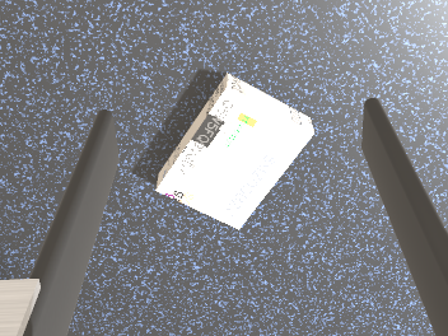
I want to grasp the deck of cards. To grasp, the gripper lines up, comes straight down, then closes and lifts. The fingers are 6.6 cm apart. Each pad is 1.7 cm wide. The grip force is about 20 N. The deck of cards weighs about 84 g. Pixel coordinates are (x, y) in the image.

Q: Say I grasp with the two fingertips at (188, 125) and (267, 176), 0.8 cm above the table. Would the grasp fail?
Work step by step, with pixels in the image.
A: Way in: a finger hits the deck of cards at (262, 192).
Answer: Yes
